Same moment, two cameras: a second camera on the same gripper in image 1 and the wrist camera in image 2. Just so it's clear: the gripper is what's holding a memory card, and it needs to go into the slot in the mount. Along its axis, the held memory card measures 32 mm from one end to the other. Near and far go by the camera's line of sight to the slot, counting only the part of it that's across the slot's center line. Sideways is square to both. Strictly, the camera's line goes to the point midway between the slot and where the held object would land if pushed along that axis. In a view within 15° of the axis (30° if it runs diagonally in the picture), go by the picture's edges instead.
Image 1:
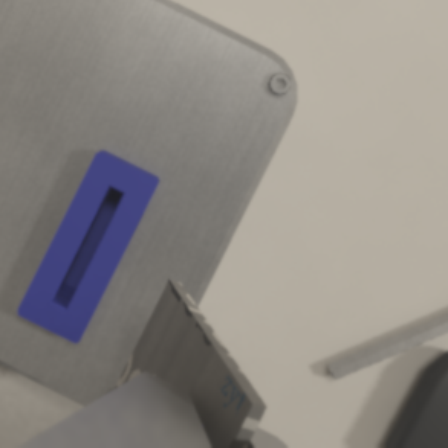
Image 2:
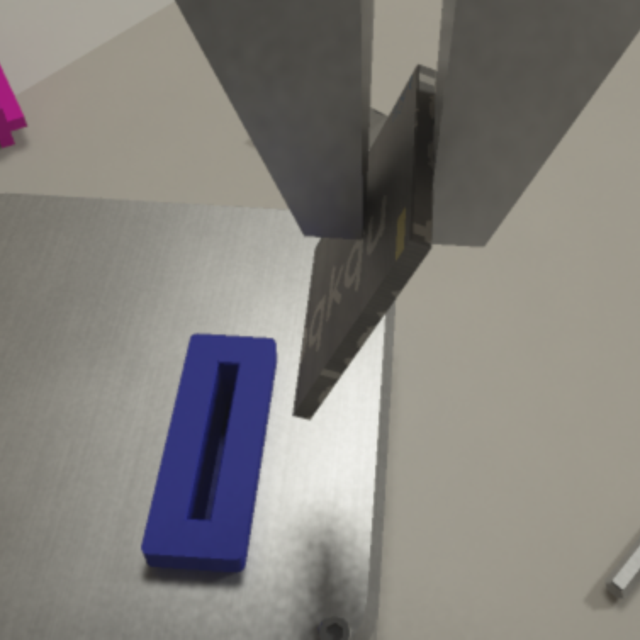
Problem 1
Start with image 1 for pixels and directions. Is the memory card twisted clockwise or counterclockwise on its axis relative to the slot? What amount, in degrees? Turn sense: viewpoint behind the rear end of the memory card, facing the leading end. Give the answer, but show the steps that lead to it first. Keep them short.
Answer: Across its leading end, its midline runs from (103, 424) to (174, 280)
Matched to the slot, that would run from (103, 424) to (174, 280)
So it's rolled about 0°
So: 0°
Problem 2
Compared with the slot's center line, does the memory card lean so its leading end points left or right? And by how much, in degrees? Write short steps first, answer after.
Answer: Leading end at (138, 352)
10 mm back along its center line: (156, 390)
If it were straight, that would be at (132, 380)
The difference has a component of 26.1 px right
At about 7.4 px/mm, that's 26.1 / 7.4 = 3.5 mm
Its rear end leans asin(3.5 / 10) = 20° that way, so its leading end points left
So: 20° left
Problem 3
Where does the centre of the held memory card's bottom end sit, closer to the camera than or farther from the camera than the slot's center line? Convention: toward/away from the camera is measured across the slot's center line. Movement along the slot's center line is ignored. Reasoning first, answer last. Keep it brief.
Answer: Image 1: leading end at (138, 352), slot at (87, 247)
Image 2: leading end at (312, 329), slot at (214, 436)
Let g be the gap along the axis, d the offset away from image 1's camera, and s the offset to the right in image 1
s ≈ 15.0 mm
In image 1 it looks 8.2 mm out along the axis: 0.27 g + 0.94 d - 0.19 s = 8.2
In image 2 it looks 9.2 mm out along the axis: 0.51 g - 0.82 d - 0.25 s = 9.2
Solving: g = 30.3 mm, d = 3.1 mm
So: farther
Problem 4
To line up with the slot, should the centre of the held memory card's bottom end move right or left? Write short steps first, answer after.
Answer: Leading end at (138, 352), slot at (87, 247)
Gap along the axis ≈ 30.4 mm
Pushed straight in, it lands at (152, 292)
Its miss has a component of 77.6 px right
Scale that way ≈ 5.18 px/mm
Offset = 77.6 / 5.18 = 15.0 mm
So: left
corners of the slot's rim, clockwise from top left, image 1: (109, 186), (123, 193), (65, 309), (51, 302)
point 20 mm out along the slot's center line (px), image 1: (67, 275)
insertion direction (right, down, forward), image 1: [0.00, 0.01, 1.00]
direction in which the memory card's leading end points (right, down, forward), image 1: [-0.32, -0.15, 0.94]
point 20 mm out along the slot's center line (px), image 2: (197, 357)
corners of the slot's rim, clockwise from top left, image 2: (218, 362), (238, 363), (209, 519), (186, 518)
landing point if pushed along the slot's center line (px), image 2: (317, 456)
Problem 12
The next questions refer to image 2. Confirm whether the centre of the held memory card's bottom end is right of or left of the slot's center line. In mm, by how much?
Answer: 14.1 mm right
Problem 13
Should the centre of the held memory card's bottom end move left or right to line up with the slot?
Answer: left
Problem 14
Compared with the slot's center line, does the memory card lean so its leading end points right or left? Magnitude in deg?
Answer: 20° left
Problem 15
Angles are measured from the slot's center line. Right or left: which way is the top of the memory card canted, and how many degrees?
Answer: Right, 20 degrees
